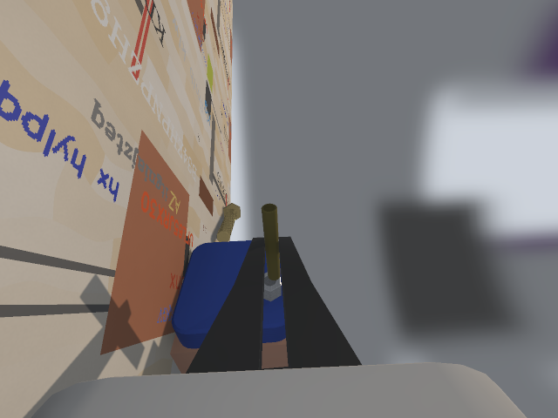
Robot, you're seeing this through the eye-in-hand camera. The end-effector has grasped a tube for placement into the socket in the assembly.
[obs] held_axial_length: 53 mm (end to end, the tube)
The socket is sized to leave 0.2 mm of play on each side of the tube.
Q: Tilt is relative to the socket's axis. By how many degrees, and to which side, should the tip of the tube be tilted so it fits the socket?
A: 2° to the left
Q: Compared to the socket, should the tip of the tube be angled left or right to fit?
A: Left.
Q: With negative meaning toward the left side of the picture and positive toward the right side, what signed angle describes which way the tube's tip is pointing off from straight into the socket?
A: +2°
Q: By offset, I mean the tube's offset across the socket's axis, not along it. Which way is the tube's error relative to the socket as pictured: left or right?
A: Right
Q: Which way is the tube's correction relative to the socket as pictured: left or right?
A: Left
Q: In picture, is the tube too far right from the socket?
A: Yes
